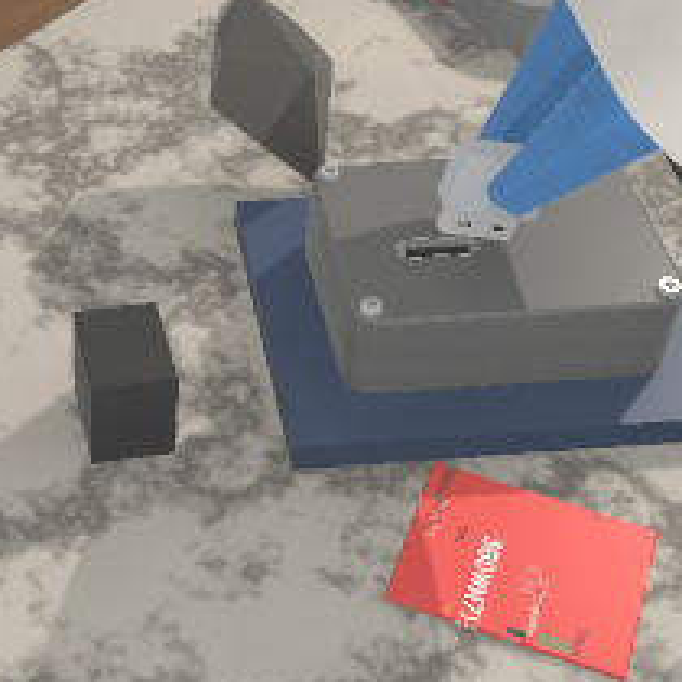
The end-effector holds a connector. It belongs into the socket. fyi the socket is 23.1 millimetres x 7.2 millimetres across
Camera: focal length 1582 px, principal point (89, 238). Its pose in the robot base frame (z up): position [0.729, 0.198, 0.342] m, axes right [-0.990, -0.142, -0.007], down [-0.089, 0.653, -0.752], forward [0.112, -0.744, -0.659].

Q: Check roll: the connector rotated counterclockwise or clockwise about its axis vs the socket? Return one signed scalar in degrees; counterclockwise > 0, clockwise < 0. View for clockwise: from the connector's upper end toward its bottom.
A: -2.0
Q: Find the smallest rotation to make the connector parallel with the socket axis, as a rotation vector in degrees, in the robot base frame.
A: [-2, 12, 0]
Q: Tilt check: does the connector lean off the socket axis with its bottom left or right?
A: left
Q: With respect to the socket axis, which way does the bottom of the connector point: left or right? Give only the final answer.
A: left
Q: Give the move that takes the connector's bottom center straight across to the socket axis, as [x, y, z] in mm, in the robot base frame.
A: [9.2, 2.4, 0.0]
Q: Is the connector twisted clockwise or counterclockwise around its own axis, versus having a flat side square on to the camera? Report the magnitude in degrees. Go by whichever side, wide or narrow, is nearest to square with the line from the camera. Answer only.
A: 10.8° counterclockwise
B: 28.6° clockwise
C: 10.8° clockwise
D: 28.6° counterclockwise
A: D
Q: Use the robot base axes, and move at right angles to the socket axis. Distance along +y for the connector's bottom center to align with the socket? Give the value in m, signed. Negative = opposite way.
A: 0.0024
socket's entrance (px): (438, 247)
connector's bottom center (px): (473, 230)
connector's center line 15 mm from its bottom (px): (492, 190)
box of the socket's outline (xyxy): [398, 237, 478, 257]
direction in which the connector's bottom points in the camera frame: [-0.20, 0.74, 0.64]
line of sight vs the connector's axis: 55.3°
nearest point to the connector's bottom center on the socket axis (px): (441, 233)
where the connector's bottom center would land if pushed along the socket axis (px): (470, 244)
